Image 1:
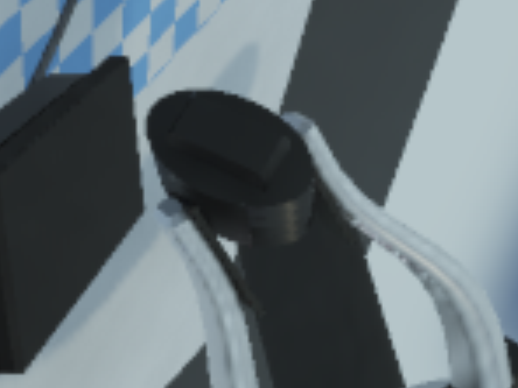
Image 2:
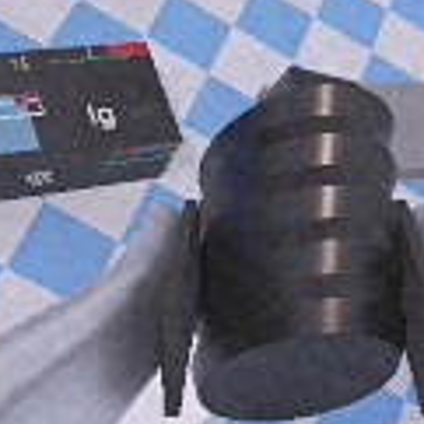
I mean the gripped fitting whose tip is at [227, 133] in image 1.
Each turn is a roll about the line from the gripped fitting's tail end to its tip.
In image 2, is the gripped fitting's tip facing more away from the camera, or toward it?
away
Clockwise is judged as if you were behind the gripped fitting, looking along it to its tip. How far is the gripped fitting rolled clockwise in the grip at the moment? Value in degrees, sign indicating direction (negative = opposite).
+24
